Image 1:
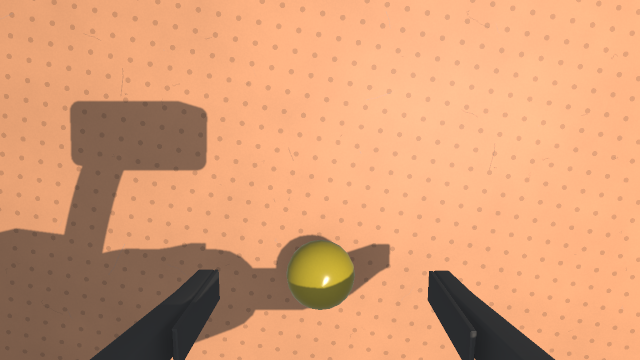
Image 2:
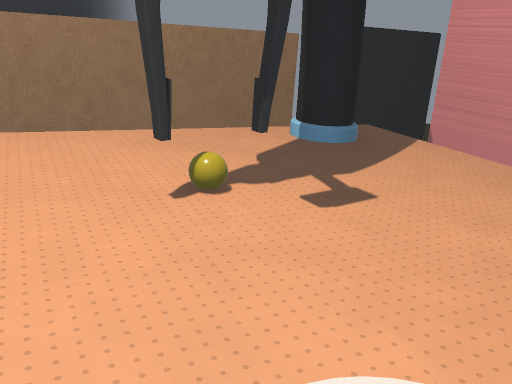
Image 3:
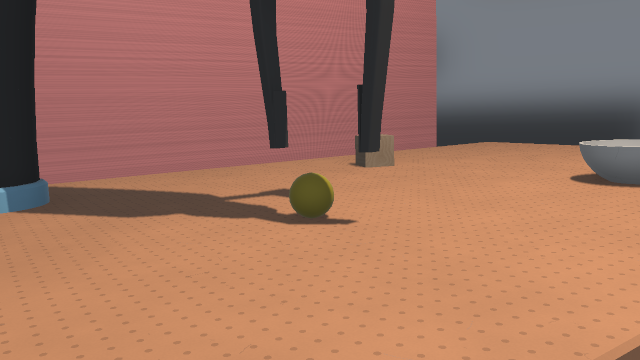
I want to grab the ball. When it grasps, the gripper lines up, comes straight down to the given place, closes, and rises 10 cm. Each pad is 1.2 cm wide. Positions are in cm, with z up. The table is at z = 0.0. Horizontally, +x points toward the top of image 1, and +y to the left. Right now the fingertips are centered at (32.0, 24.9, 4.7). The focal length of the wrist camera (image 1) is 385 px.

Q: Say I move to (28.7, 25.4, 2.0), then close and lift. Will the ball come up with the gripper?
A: No.

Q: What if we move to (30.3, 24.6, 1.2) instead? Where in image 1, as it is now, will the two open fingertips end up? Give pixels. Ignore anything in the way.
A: (248, 287) and (414, 288)

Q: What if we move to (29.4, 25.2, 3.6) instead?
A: (221, 332) and (410, 333)

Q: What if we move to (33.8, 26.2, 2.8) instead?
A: (200, 225) and (387, 226)

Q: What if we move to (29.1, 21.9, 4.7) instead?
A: (298, 353) and (501, 355)

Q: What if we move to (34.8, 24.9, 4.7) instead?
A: (216, 213) and (431, 214)

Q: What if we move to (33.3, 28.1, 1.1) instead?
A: (171, 226) and (340, 227)
